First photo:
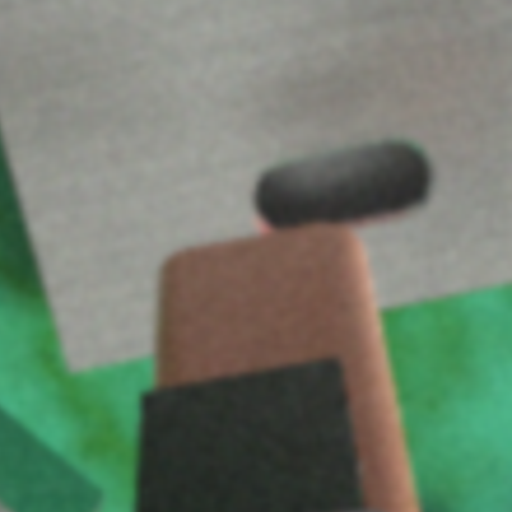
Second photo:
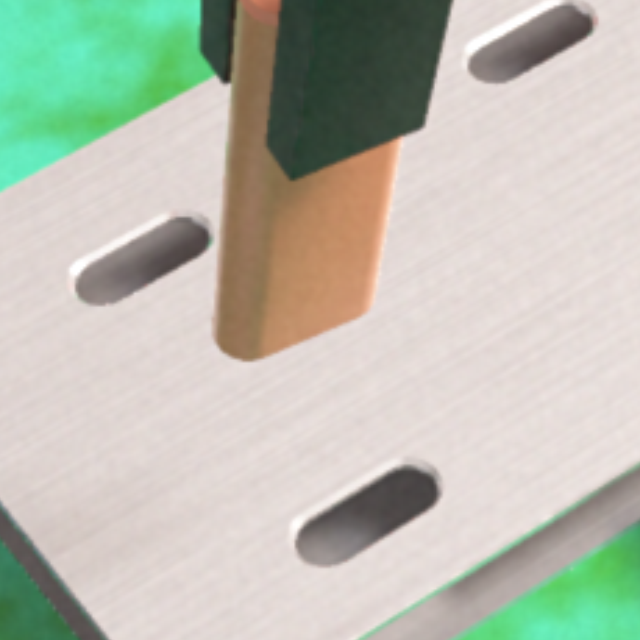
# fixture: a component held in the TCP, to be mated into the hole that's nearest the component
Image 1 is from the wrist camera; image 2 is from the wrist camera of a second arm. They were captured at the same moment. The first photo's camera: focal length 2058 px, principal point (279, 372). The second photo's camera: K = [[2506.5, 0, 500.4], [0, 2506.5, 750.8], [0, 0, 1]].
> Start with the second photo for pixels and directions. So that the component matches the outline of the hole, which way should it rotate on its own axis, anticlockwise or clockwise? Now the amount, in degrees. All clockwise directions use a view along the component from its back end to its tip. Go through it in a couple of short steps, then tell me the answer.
Across its tip, its midline runs from (222, 346) to (362, 286)
Matched to the hole, that would run from (225, 349) to (360, 282)
So it's rolled about 4° clockwise
Answer: 4° anticlockwise
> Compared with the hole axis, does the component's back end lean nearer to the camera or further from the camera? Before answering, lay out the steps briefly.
If it were straight, the component would be seen about 41° from end-on
It's seen about 36° from end-on
Its back end leans 41 - 36 = 5° nearer to the camera, so its tip points further from the camera
Answer: nearer
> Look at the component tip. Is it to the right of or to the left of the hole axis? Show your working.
Tip at (293, 316), hole at (366, 511)
Gap along the axis ≈ 41.9 mm
Pushed straight in, it lands at (325, 515)
Its miss has a component of 40.4 px to the left
Scale that way ≈ 7.28 px/mm
Offset = 40.4 / 7.28 = 5.5 mm
Answer: left
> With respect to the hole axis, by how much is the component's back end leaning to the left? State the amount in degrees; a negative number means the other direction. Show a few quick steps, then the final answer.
Tip at (293, 316)
20 mm back along its center line: (306, 214)
If it were straight, that would be at (275, 203)
The difference has a component of 29.4 px to the right
At about 8.63 px/mm, that's 29.4 / 8.63 = 3.4 mm
Its back end leans asin(3.4 / 20) = 10° that way, so its tip points to the left
Answer: -10
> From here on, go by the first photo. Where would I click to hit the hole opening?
(340, 189)
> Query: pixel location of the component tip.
(260, 270)
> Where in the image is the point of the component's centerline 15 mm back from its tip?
(266, 332)
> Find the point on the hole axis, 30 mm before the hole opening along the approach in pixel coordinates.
(321, 255)
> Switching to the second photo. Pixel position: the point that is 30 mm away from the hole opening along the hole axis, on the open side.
(347, 373)
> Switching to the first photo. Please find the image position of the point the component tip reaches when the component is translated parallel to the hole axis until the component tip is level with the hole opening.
(297, 175)
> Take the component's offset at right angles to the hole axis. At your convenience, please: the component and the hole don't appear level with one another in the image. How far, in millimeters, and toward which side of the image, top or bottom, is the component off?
Toward the top, 1.7 mm
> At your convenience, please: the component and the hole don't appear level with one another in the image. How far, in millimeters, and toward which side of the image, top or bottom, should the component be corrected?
Toward the bottom, 1.7 mm
